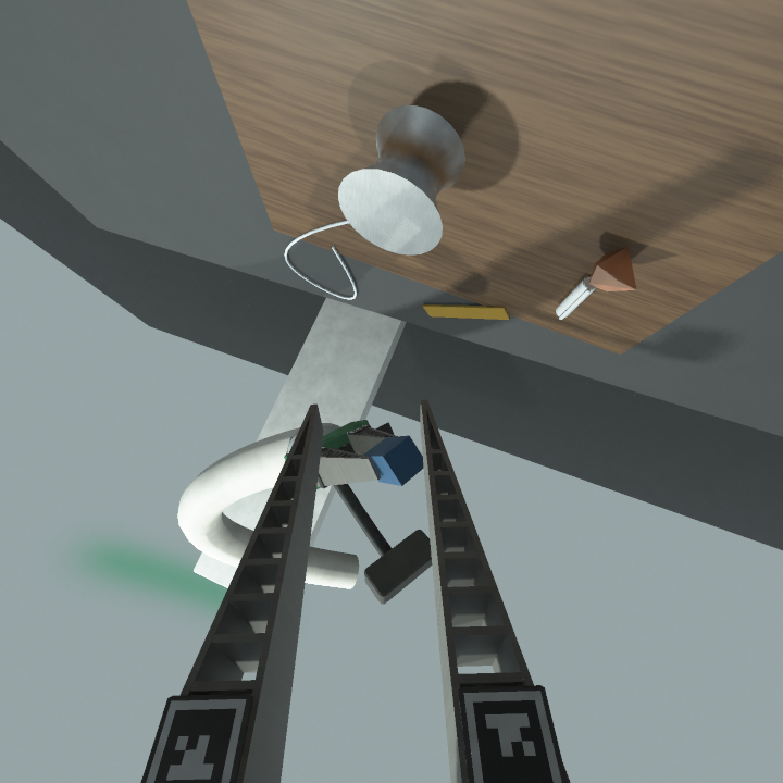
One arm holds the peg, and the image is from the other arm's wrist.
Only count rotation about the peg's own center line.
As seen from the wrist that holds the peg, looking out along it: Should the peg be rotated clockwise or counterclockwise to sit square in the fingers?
counterclockwise

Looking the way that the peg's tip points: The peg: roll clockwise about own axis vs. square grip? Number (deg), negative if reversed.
8.3

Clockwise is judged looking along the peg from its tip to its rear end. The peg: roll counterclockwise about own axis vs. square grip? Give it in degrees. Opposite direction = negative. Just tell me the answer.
8.3

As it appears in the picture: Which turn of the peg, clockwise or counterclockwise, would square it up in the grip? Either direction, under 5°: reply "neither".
clockwise
